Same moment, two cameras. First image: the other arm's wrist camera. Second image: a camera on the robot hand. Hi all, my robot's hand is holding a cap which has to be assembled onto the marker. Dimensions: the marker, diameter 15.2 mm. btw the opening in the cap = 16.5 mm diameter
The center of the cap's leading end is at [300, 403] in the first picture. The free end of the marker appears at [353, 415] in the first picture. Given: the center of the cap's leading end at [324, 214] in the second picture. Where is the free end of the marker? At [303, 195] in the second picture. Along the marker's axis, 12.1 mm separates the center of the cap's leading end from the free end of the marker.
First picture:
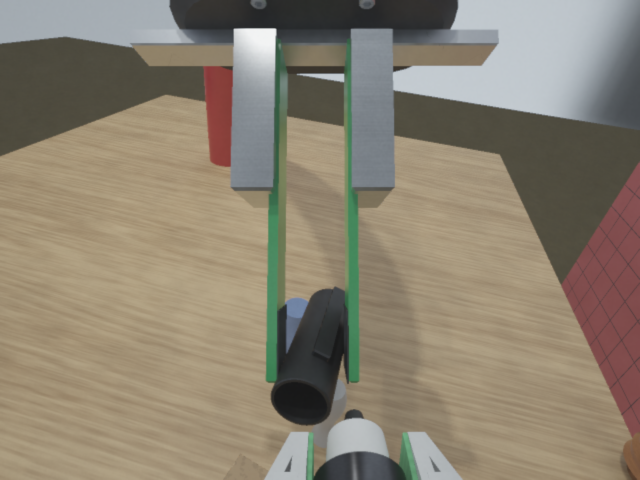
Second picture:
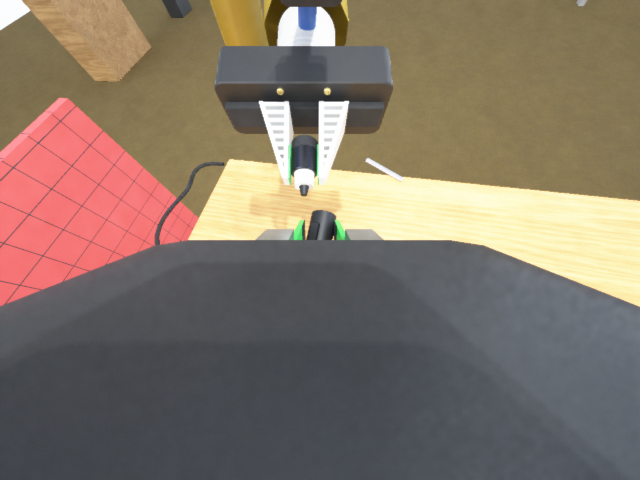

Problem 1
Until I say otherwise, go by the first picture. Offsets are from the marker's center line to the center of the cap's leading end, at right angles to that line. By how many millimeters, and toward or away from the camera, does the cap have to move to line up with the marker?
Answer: 8.9 mm toward the camera.
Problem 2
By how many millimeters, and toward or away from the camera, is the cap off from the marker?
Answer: 8.9 mm away from the camera.
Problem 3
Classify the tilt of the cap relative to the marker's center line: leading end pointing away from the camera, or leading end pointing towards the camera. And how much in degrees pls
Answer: away, 0.6°
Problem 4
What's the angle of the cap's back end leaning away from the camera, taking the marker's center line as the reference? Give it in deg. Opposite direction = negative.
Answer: -0.6
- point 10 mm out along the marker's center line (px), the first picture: [351, 386]
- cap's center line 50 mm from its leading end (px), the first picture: [329, 308]
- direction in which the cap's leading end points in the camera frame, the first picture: [-0.18, 0.39, -0.90]
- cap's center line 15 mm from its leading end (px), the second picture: [320, 233]
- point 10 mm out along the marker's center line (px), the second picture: [303, 208]
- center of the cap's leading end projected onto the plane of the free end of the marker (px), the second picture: [324, 200]
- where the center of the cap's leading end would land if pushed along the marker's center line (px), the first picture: [297, 439]
